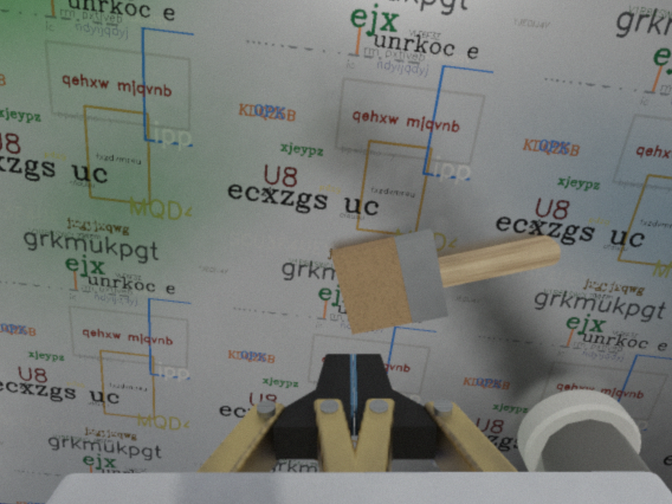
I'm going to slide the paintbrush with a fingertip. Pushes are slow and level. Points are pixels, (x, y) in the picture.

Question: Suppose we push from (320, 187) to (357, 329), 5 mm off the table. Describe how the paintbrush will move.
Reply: It slides, and turns counterclockwise by about 45° (seen from above).
